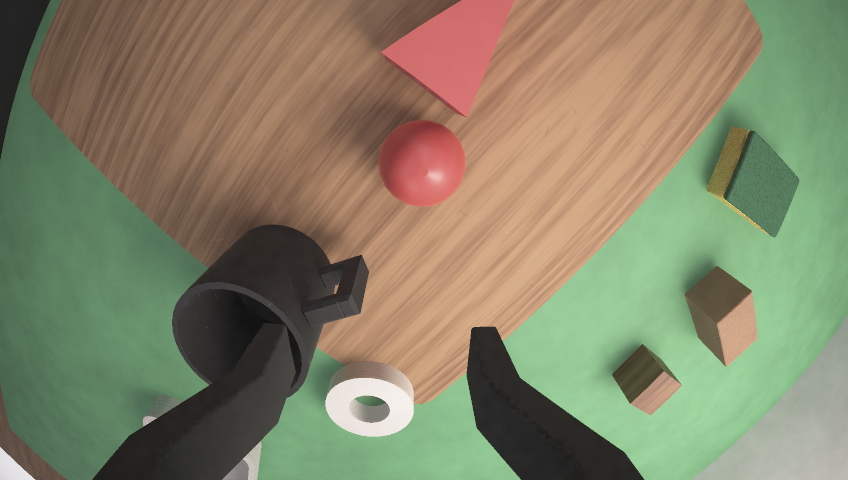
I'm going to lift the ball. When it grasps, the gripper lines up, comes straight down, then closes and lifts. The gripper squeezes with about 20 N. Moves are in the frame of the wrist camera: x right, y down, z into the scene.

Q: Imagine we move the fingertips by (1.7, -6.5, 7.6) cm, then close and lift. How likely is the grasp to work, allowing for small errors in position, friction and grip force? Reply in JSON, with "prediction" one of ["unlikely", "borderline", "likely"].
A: {"prediction": "likely"}

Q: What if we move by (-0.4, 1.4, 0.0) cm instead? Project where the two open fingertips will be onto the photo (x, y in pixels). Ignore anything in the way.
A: (284, 387) and (457, 392)

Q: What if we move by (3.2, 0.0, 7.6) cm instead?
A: (398, 311) and (511, 310)
